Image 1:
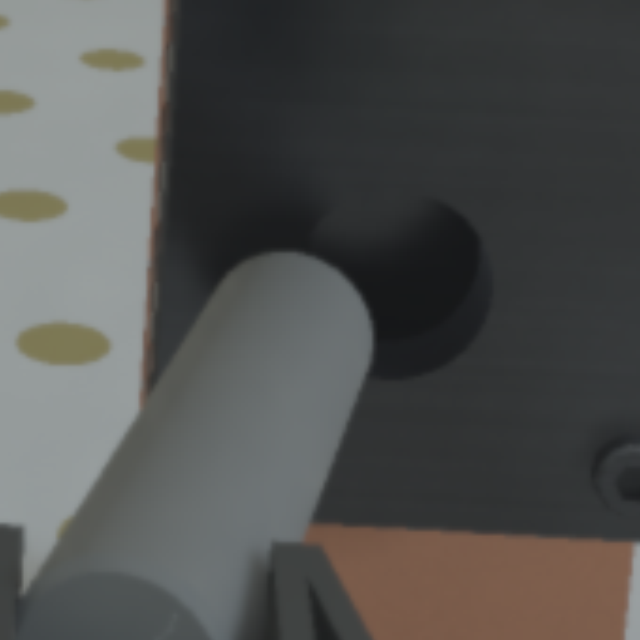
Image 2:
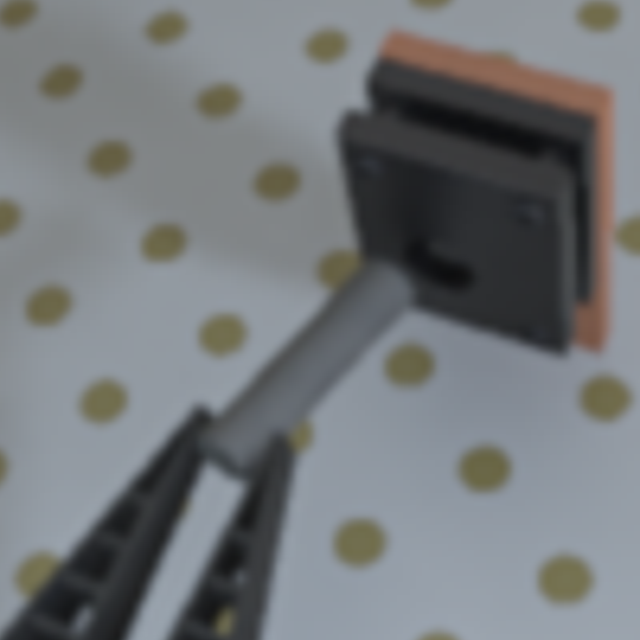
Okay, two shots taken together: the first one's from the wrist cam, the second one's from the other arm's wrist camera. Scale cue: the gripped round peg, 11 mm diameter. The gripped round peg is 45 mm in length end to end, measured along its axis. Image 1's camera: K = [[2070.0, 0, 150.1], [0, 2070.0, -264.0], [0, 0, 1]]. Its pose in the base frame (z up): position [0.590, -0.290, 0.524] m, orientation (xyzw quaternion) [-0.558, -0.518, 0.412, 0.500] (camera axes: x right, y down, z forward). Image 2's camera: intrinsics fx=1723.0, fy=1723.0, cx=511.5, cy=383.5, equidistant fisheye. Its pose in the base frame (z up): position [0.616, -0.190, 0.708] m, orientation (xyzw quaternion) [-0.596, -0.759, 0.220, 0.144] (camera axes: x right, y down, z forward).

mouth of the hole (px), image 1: (393, 286)
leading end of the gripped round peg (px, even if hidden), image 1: (290, 331)
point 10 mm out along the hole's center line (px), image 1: (410, 353)
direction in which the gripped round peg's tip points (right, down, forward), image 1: [0.24, -0.07, 0.97]
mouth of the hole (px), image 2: (438, 265)
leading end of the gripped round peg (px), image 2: (390, 280)
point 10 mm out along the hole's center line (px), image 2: (415, 312)
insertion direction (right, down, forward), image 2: [0.37, -0.81, 0.46]
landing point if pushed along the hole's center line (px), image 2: (401, 259)
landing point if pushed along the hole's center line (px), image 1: (286, 300)

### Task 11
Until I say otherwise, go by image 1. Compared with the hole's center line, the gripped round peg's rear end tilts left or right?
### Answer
left

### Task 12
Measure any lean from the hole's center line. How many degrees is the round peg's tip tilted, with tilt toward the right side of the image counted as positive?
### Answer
12°

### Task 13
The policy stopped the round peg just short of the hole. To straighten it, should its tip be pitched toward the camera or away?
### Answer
Its tip should be pitched toward the camera.

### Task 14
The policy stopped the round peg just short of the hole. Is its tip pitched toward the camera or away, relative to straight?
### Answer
Its tip is pitched away from the camera.

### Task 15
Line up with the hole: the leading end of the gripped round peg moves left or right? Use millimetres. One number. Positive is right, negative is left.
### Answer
7.3

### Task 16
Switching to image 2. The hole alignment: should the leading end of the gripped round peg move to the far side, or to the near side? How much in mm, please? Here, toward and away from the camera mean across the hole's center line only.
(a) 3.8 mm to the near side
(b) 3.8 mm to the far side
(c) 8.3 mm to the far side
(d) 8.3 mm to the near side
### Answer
a

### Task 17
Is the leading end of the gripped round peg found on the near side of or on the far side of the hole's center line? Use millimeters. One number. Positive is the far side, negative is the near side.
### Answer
3.8
